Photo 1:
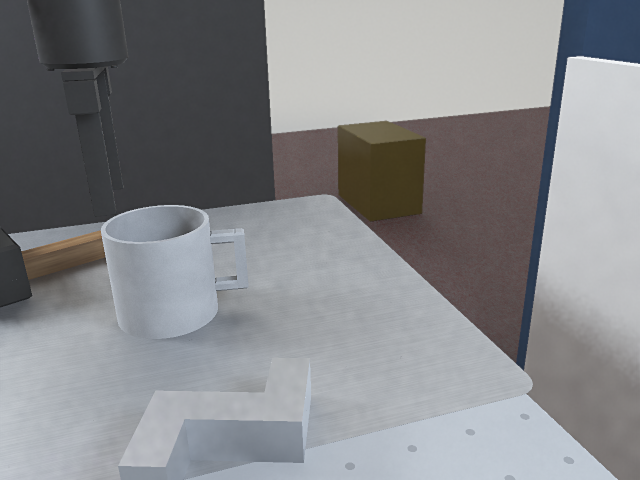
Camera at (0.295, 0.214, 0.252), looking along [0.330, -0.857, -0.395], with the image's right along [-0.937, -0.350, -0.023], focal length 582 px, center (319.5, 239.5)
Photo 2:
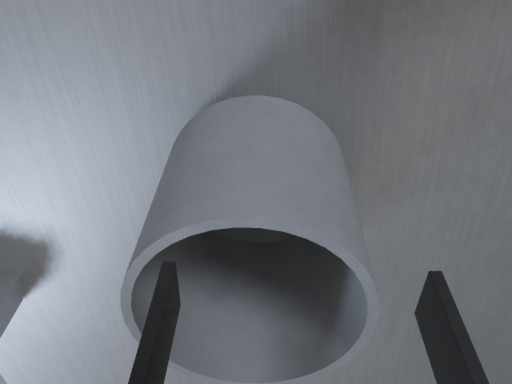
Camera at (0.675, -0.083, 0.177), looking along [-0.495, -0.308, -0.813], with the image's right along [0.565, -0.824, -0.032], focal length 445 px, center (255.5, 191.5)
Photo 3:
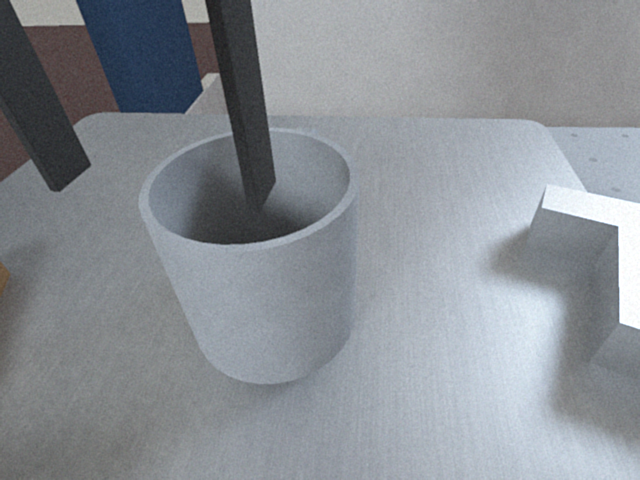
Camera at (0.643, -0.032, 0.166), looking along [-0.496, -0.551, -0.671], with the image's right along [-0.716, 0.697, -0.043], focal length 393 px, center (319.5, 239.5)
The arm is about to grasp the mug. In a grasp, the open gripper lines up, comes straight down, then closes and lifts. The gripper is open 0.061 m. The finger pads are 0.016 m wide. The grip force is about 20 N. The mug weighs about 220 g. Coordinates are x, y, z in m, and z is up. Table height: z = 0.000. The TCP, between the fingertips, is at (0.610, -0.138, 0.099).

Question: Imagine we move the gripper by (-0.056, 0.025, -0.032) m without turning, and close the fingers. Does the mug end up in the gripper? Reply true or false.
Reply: true

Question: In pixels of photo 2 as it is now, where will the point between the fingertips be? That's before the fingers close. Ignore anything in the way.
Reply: (142, 278)
